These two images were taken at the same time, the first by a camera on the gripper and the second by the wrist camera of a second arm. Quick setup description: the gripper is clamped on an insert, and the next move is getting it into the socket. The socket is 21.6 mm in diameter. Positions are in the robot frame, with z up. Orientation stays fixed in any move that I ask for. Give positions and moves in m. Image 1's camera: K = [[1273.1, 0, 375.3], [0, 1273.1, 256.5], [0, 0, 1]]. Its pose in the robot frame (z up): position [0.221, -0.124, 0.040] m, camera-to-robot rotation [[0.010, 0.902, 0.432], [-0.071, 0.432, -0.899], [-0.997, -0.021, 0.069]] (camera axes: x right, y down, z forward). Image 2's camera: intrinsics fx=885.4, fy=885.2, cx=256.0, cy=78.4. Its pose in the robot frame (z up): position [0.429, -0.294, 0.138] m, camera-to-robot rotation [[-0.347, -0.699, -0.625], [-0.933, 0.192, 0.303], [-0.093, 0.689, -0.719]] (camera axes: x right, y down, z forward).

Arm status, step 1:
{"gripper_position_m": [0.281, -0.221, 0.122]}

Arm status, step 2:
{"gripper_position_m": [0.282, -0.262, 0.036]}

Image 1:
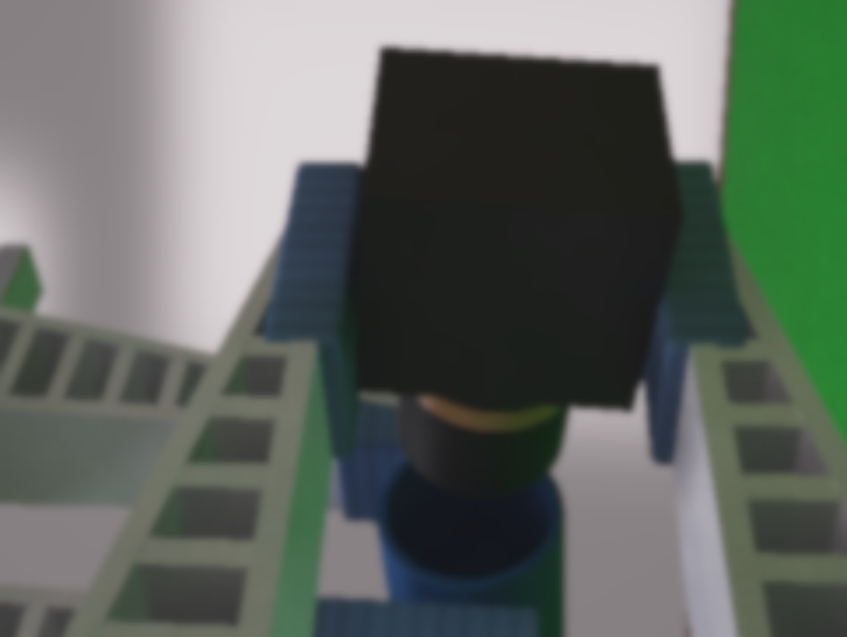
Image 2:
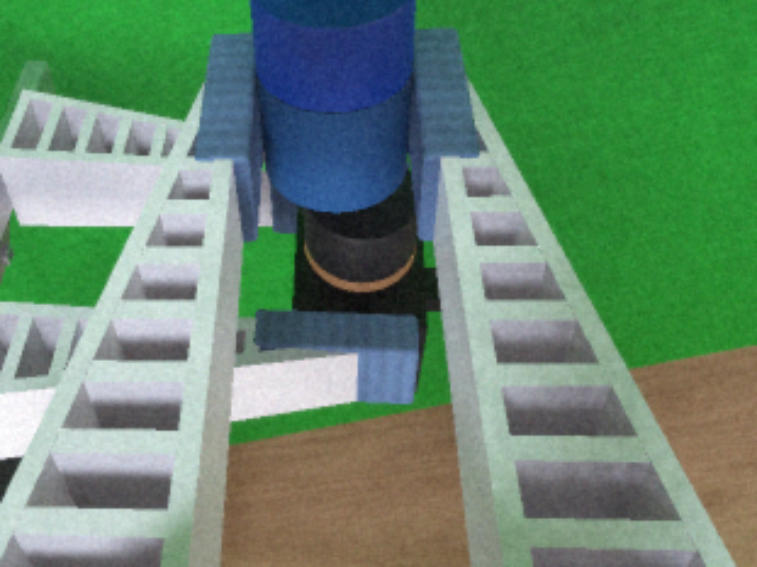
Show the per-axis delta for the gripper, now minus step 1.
[0.001, -0.041, -0.086]
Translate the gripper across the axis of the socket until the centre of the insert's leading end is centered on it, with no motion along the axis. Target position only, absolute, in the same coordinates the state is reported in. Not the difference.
[0.283, -0.258, 0.038]
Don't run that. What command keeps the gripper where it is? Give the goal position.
[0.282, -0.262, 0.036]
